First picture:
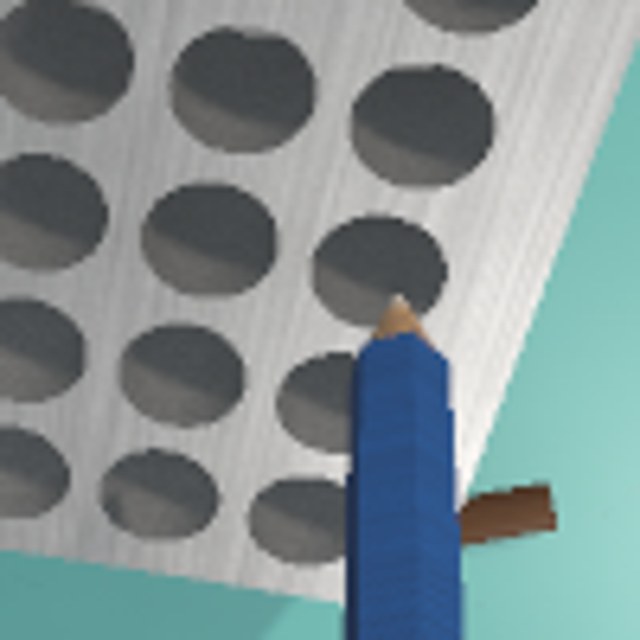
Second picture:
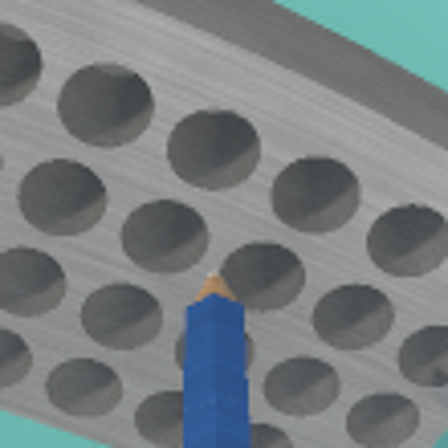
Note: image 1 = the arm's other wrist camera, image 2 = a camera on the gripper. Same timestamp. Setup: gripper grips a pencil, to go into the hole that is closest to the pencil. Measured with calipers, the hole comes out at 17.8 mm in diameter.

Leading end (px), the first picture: (398, 297)
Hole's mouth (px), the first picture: (422, 127)
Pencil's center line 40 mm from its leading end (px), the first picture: (402, 561)
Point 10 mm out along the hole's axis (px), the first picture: (424, 164)
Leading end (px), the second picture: (214, 272)
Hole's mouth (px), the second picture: (213, 150)
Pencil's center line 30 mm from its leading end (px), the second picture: (216, 390)
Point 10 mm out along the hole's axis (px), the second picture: (214, 173)
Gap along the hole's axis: 38.7 mm
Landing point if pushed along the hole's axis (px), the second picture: (213, 165)
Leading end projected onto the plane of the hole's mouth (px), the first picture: (394, 131)
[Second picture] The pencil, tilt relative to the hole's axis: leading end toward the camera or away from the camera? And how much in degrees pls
0°
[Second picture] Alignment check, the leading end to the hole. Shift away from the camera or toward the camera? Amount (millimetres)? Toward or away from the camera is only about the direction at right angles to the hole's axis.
Toward, 3.3 mm
